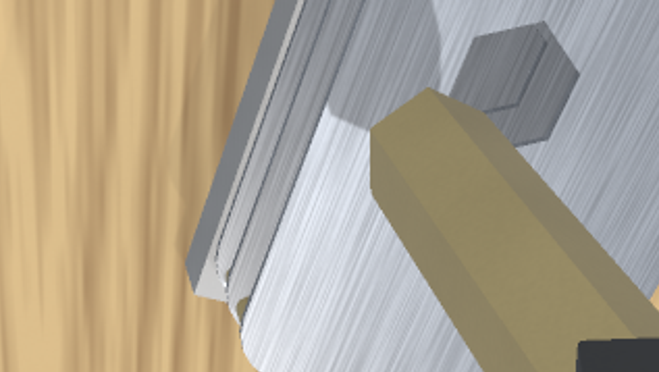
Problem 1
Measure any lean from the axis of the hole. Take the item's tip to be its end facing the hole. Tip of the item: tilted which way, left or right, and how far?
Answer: 2° to the left

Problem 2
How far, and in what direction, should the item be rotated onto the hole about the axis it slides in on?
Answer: 24 degrees clockwise

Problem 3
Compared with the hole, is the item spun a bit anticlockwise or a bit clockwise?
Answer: anticlockwise

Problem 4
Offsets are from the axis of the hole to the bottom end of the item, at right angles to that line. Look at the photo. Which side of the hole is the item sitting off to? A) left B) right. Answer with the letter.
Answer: A

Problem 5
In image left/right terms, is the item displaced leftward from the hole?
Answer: Yes

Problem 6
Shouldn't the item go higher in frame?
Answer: Yes

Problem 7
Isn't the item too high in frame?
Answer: No

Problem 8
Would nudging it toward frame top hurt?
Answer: No
